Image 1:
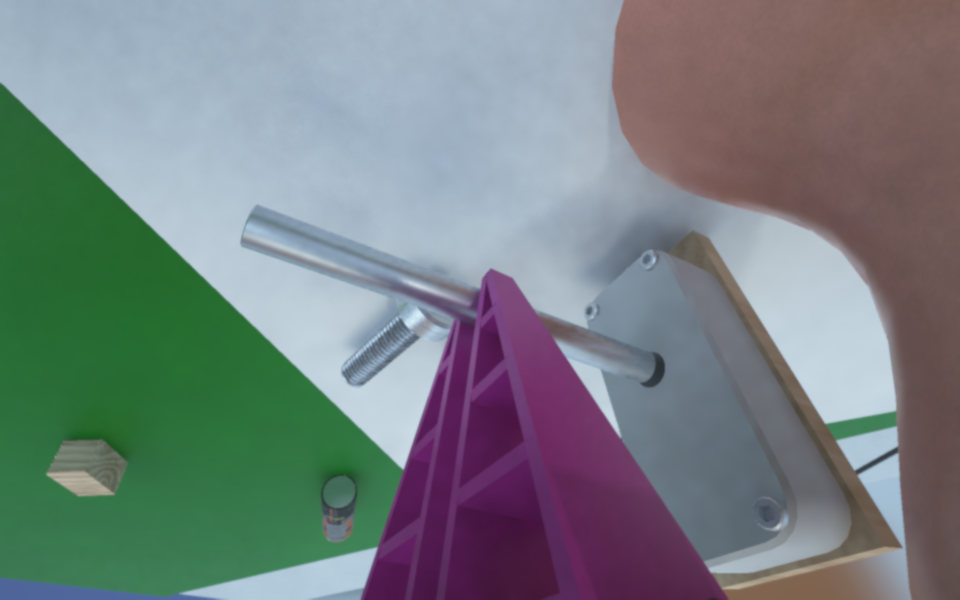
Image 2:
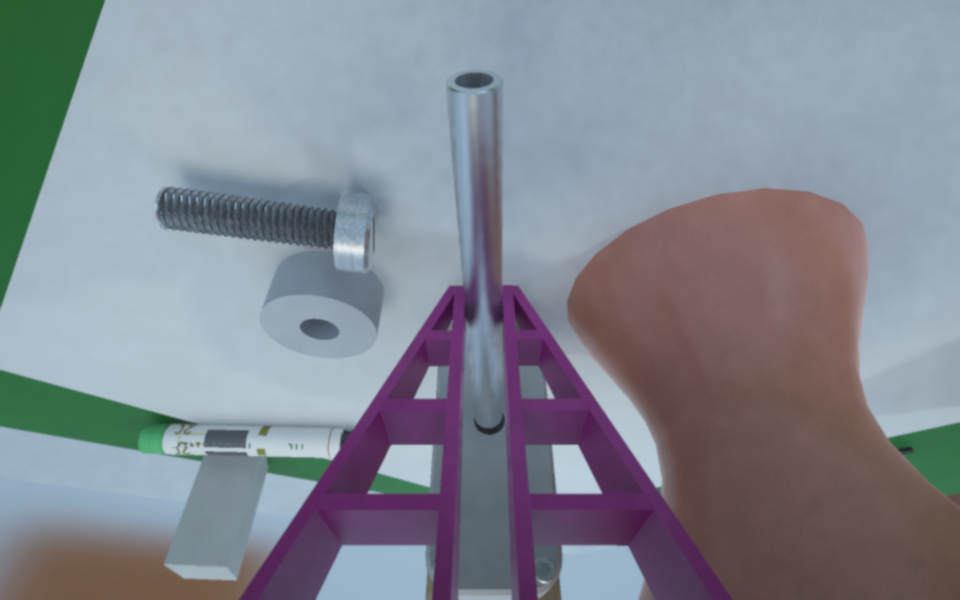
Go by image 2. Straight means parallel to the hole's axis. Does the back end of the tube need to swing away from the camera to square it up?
No

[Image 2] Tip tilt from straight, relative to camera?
5° toward the camera.

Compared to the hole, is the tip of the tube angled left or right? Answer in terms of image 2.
Right.
